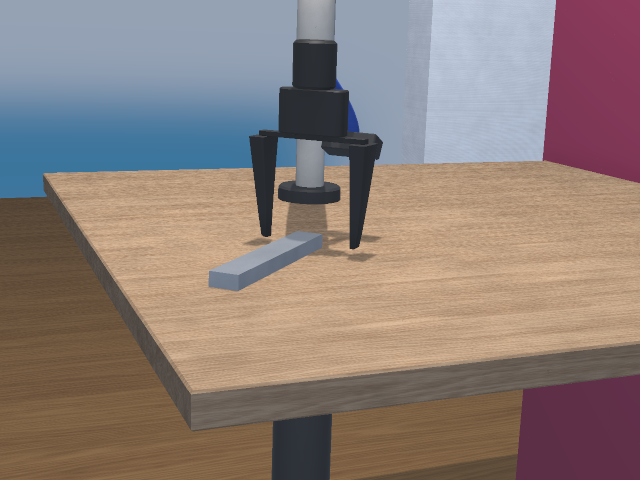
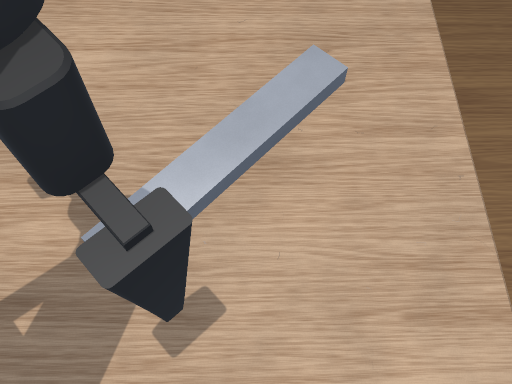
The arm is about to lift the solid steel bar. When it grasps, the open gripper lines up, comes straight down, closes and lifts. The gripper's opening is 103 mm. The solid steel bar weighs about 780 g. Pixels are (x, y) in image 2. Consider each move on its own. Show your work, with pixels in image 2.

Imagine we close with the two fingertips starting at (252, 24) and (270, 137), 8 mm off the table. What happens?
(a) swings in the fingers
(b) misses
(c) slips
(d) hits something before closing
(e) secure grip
Way in: a finger hits the solid steel bar at (265, 138).
Answer: d

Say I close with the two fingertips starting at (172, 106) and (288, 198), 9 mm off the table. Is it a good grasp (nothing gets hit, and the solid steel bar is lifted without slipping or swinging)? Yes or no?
Way in: clear.
The fingers overlap it by 7 mm from their tips.
Width at the pads: 31 mm
Once gripped, the pads press on it head-on.
Weight: about 780 g
Center of mass: (228, 150), 1 mm horizontally from the middle of where it's gripped
The pads can hold that.
Answer: Yes

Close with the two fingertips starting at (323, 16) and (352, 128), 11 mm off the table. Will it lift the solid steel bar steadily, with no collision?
Way in: clear.
The fingers overlap it by 4 mm from their tips.
They meet a corner or a slope.
That's too steep for friction to hold.
Answer: No
